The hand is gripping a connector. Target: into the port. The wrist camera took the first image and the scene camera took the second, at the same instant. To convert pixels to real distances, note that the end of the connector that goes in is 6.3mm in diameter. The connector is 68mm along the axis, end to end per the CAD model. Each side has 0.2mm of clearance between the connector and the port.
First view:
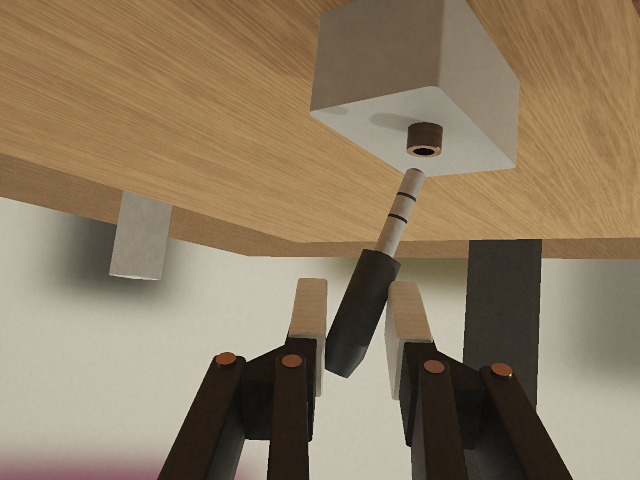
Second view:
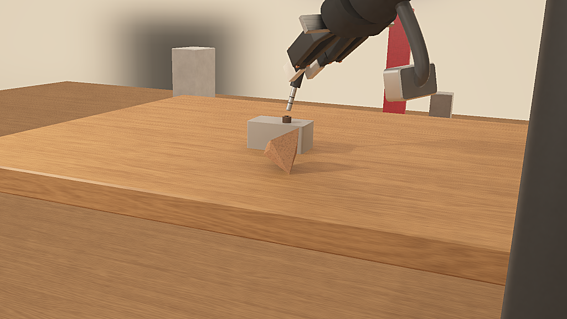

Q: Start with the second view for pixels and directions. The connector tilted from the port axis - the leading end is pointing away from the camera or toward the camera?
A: Toward
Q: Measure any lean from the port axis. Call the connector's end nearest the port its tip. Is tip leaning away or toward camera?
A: toward
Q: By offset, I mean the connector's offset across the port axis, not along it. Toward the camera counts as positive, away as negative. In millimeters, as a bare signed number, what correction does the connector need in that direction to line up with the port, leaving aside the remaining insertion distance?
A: 1
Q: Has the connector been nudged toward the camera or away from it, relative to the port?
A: Away from it
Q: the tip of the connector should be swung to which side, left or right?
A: right
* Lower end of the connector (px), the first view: (416, 171)
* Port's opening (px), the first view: (423, 151)
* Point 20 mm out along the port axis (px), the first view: (419, 212)
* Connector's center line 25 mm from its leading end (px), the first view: (387, 242)
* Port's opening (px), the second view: (286, 116)
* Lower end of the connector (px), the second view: (288, 110)
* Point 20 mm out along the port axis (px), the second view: (287, 99)
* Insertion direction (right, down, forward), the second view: [-0.03, 0.97, 0.26]
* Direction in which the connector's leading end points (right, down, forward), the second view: [-0.27, 0.96, 0.09]
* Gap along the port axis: 7 mm
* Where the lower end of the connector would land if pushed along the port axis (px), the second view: (288, 116)
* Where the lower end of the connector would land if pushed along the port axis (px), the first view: (418, 151)
